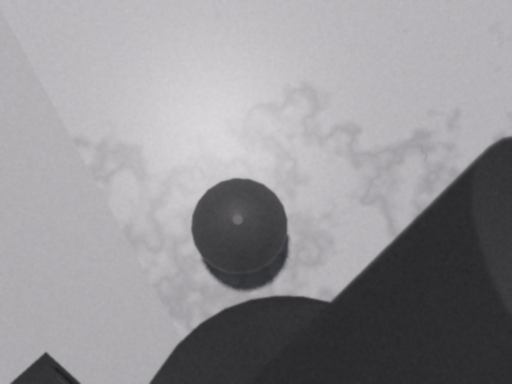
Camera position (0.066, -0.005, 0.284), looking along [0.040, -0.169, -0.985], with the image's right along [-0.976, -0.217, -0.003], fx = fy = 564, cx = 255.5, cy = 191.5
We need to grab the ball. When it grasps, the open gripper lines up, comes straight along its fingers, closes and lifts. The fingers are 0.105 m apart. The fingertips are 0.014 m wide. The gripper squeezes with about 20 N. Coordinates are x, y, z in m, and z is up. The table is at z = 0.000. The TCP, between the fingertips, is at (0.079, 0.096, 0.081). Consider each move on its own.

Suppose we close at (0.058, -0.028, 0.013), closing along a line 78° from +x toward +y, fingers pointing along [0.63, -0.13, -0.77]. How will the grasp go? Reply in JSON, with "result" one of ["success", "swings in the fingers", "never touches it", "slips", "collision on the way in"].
{"result": "slips"}

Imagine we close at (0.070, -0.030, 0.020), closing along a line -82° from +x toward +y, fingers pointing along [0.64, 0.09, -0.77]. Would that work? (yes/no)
yes

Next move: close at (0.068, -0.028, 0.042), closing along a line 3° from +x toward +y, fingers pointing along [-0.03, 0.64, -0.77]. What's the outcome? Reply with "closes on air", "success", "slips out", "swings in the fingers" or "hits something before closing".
slips out
